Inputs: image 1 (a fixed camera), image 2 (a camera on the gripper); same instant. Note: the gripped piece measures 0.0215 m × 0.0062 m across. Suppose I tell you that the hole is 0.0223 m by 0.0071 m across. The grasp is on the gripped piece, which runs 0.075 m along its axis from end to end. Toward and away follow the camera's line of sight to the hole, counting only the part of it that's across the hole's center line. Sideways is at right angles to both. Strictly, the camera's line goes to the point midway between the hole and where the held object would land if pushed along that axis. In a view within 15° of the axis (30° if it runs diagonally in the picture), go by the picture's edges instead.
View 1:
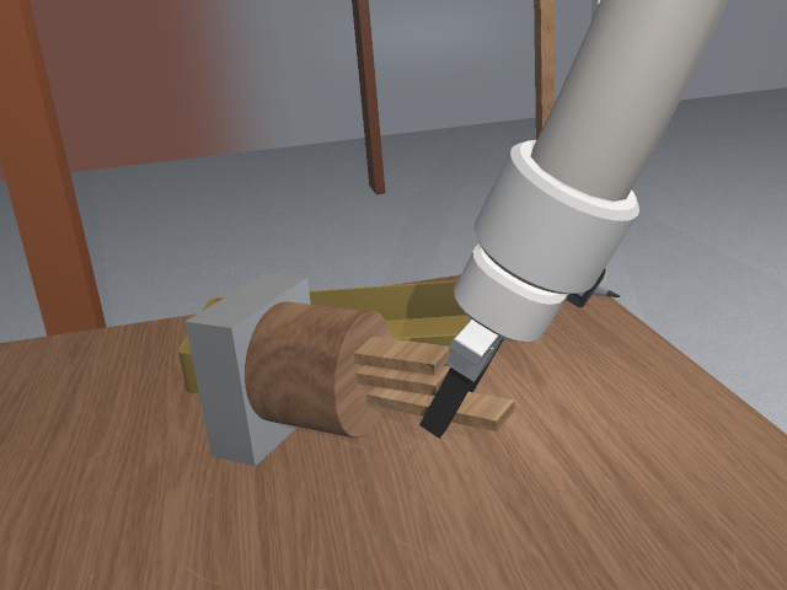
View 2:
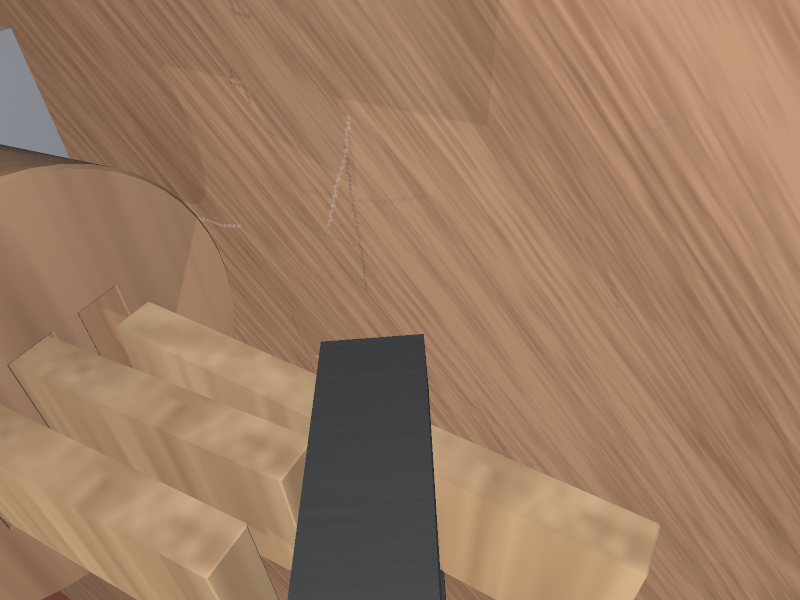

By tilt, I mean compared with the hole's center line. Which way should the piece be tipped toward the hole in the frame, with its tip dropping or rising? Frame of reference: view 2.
dropping
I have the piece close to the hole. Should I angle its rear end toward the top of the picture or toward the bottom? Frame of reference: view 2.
Top
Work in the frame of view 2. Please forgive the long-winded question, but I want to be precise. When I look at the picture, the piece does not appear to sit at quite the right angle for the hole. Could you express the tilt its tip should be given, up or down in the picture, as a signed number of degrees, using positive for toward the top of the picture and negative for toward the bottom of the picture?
-4°
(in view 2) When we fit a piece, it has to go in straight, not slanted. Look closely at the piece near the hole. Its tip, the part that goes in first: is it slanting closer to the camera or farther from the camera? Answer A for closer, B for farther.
A
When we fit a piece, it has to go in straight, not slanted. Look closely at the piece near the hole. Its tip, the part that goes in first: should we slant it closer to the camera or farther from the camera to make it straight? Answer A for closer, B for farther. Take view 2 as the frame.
B
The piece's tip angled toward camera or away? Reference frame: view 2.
toward
